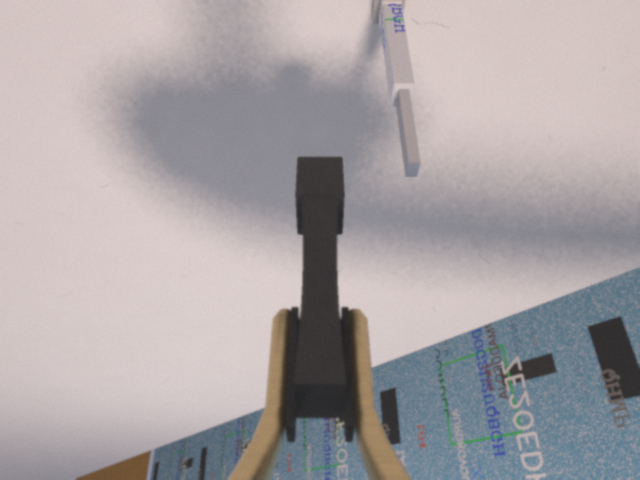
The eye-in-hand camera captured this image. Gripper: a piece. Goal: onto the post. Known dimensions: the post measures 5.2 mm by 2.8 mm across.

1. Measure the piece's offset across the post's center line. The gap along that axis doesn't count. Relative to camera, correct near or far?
Far
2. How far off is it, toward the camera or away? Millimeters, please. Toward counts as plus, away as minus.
+4.2 mm
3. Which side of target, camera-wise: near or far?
Near.
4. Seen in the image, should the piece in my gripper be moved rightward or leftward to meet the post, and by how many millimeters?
Rightward, 21.5 mm
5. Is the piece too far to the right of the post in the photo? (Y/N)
N
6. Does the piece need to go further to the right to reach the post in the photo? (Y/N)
Y
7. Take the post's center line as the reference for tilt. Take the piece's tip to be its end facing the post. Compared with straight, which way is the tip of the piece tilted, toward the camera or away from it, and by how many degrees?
Away from the camera, 13°
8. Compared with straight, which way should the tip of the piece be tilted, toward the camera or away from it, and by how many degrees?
Toward the camera, 13°
